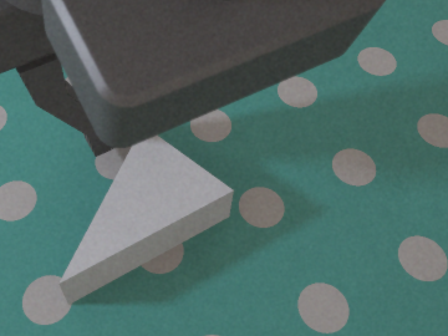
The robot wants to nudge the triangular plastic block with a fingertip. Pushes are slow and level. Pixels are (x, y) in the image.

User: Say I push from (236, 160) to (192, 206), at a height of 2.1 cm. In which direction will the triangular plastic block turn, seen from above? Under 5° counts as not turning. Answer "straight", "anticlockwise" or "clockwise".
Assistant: clockwise
